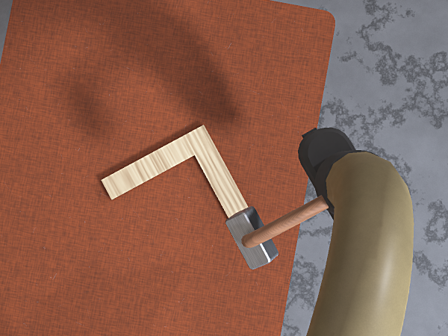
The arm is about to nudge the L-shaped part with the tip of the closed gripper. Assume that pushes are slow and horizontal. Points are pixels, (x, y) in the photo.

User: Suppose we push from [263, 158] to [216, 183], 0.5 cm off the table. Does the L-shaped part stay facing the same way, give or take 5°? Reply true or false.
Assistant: false
